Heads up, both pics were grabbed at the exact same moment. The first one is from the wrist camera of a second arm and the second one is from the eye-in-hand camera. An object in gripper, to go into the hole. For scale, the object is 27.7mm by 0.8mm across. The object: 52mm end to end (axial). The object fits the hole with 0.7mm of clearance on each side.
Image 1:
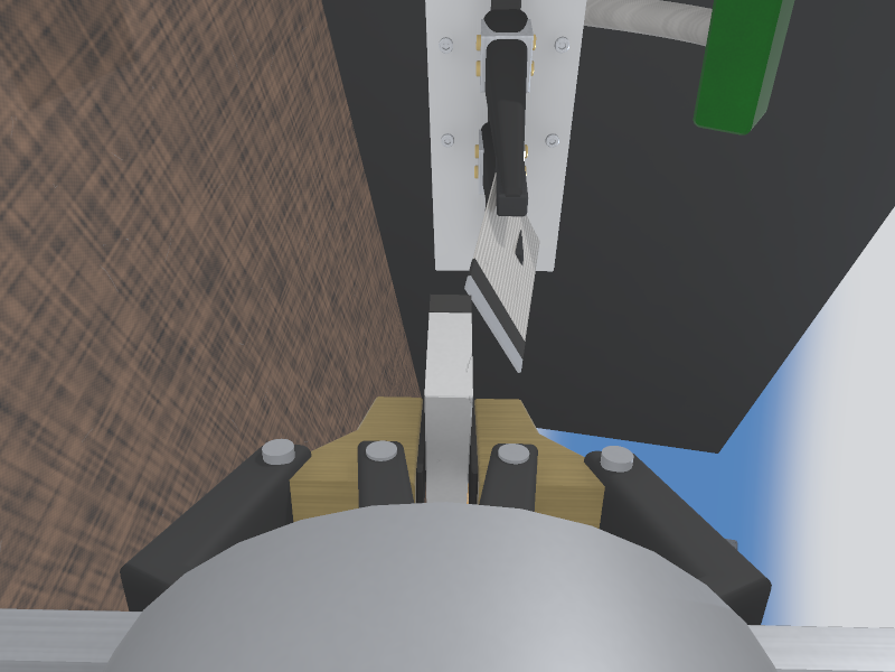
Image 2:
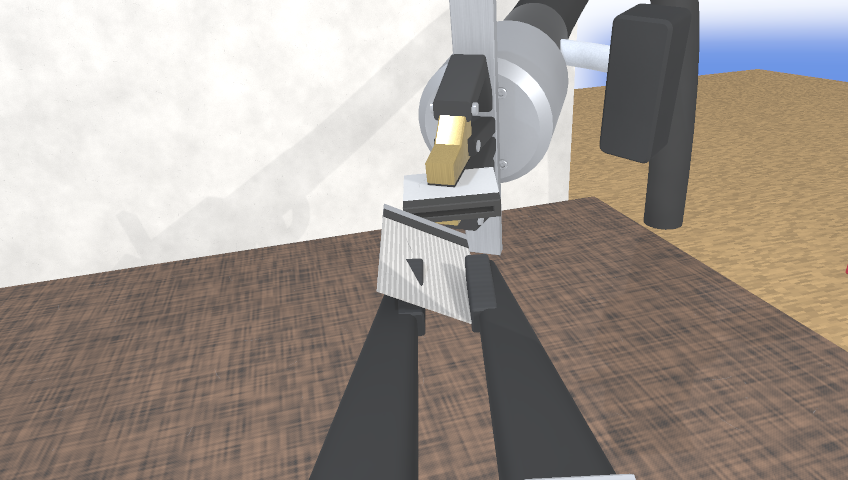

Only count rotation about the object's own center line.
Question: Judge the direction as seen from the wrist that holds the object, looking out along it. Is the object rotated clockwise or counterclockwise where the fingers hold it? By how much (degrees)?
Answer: clockwise, 27 deg
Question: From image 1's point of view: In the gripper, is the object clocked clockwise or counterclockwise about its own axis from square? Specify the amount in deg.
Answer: counterclockwise, 27 deg
